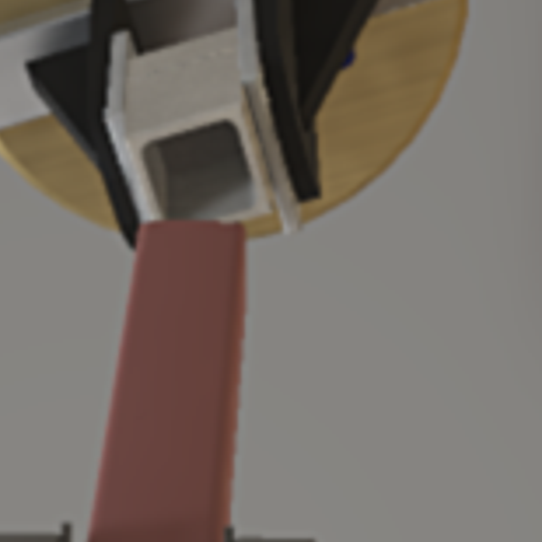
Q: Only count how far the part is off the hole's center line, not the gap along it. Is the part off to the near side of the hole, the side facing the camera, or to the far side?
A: near
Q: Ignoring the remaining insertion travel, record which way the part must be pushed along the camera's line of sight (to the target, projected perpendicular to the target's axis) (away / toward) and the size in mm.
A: Away, 3.3 mm
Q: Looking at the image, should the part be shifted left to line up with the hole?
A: No
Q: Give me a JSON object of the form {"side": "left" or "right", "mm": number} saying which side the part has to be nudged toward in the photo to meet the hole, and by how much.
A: {"side": "right", "mm": 0.8}
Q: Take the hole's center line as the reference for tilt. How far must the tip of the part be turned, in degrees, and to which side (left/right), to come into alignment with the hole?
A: 4 degrees, left
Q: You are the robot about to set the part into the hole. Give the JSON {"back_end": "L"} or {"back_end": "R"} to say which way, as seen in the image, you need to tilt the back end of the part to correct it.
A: {"back_end": "R"}
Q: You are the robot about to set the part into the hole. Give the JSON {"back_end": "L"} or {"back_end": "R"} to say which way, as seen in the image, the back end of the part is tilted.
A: {"back_end": "L"}
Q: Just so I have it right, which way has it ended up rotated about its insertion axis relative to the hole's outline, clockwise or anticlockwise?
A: Clockwise
